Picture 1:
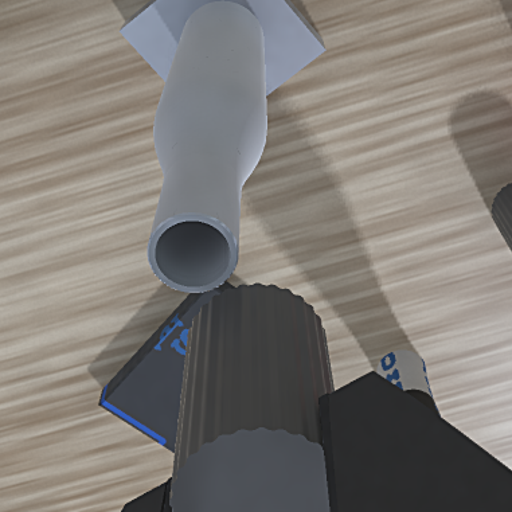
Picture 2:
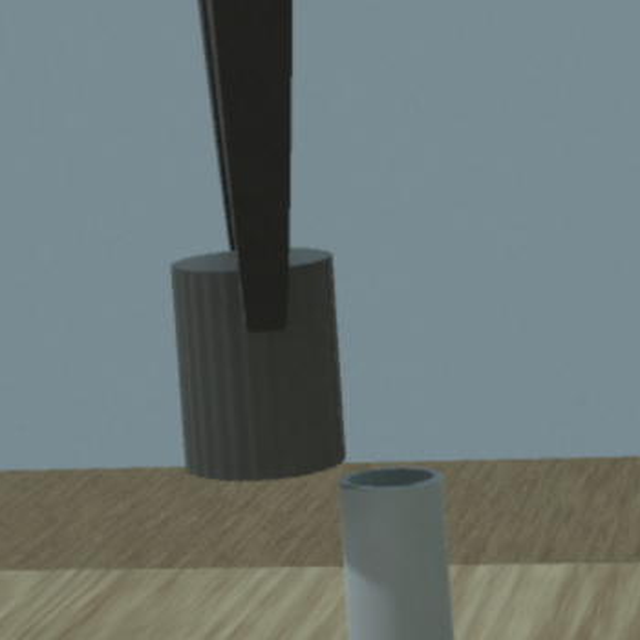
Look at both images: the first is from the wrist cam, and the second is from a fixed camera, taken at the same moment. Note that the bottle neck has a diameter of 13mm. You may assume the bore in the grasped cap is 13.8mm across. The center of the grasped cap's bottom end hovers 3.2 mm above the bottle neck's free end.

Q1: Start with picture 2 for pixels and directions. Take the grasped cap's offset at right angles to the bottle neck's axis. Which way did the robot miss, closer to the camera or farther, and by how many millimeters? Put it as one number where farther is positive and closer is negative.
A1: -1.6 mm
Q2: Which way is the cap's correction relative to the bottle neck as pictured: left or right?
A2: Right
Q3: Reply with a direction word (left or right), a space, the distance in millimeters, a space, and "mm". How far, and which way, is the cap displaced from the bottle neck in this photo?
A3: left 15.2 mm
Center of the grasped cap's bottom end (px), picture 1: (256, 343)
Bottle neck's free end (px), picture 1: (192, 254)
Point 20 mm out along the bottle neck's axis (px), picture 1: (178, 353)
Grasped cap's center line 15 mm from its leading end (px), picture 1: (258, 427)
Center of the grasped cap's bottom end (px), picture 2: (265, 462)
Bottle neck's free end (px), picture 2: (390, 477)
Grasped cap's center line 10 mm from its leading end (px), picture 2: (260, 382)
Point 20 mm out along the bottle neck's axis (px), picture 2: (380, 317)
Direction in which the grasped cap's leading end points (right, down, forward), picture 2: [0.07, 0.99, 0.11]
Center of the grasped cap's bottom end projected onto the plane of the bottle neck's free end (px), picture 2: (267, 488)
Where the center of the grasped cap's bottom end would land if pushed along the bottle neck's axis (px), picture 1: (256, 328)
